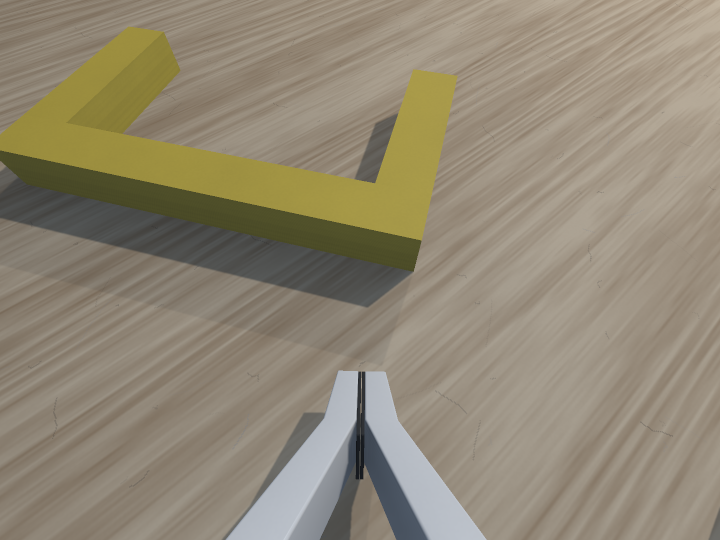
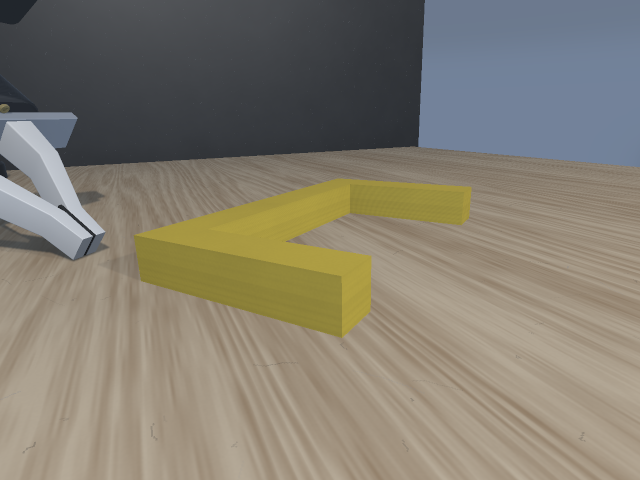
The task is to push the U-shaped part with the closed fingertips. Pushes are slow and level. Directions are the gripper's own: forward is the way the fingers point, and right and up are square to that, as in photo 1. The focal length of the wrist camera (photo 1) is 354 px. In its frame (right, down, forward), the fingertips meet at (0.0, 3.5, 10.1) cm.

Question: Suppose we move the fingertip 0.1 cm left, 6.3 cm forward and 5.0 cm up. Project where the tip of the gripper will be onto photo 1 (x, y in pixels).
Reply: (363, 184)

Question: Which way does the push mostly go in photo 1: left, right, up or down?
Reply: up

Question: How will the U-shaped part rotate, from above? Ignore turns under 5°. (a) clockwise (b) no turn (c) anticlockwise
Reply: c
